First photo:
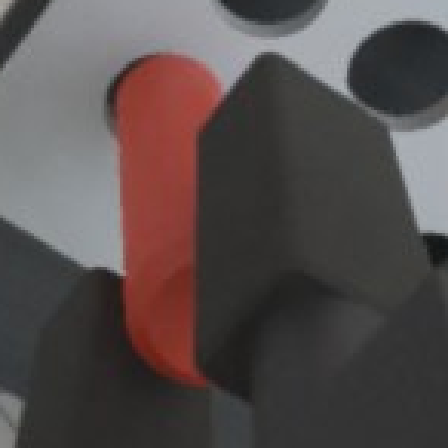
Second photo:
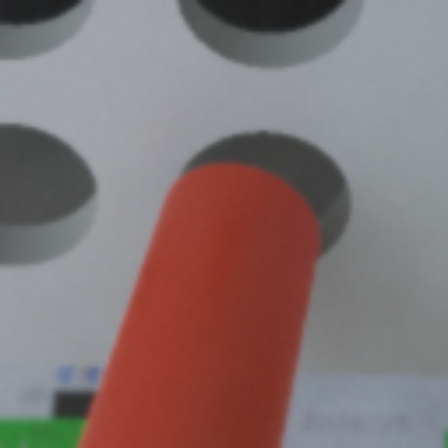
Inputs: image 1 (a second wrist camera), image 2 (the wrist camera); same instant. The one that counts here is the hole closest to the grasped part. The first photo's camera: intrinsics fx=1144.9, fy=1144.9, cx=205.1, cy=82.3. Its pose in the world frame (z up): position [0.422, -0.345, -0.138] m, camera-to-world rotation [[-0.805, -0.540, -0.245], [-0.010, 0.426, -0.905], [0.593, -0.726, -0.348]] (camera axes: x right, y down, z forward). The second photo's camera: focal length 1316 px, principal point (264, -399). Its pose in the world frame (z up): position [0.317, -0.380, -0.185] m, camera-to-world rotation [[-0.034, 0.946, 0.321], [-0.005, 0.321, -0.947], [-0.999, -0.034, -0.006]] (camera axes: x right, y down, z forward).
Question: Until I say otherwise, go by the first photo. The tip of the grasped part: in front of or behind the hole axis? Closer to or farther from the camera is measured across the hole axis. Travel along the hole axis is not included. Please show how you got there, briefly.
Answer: The first photo: tip at (170, 103), hole at (164, 109)
The second photo: tip at (243, 214), hole at (261, 204)
Let g be the gap along the axis, d the offset away from the first photo's camera, and s the offset to the right in the first photo
s ≈ 0.6 mm
In the first photo it looks -0.7 mm out along the axis: 0.45 g + 0.89 d = -0.7
In the second photo it looks 0.7 mm out along the axis: 0.69 g - 0.36 d - 0.63 s = 0.7
Solving: g = 0.9 mm, d = -1.2 mm
Answer: in front
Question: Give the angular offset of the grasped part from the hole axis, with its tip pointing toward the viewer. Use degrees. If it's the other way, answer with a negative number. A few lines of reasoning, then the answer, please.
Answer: Tip at (170, 103)
30 mm back along its center line: (191, 209)
If it were straight, that would be at (157, 257)
The difference has a component of 47.2 px toward the viewer
At about 9.89 px/mm, that's 47.2 / 9.89 = 4.8 mm
Its back end leans asin(4.8 / 30) = 9° that way, so its tip points away from the viewer
Answer: -9
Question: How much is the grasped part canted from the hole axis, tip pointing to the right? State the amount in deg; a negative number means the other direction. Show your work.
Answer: Tip at (170, 103)
30 mm back along its center line: (191, 209)
If it were straight, that would be at (157, 257)
The difference has a component of 29.7 px to the right
At about 11.66 px/mm, that's 29.7 / 11.66 = 2.5 mm
Its back end leans asin(2.5 / 30) = 5° that way, so its tip points to the left
Answer: -5
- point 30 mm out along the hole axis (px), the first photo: (149, 262)
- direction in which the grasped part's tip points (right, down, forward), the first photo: [-0.09, -0.28, 0.95]
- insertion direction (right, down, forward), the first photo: [0.01, -0.43, 0.90]
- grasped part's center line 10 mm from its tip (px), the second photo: (214, 325)
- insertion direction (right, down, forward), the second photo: [0.01, -0.32, 0.95]
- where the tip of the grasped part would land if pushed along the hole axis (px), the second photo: (244, 205)
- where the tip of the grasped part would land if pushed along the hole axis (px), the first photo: (170, 100)
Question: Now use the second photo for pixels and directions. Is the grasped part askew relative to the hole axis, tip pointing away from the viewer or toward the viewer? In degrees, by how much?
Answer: 0°
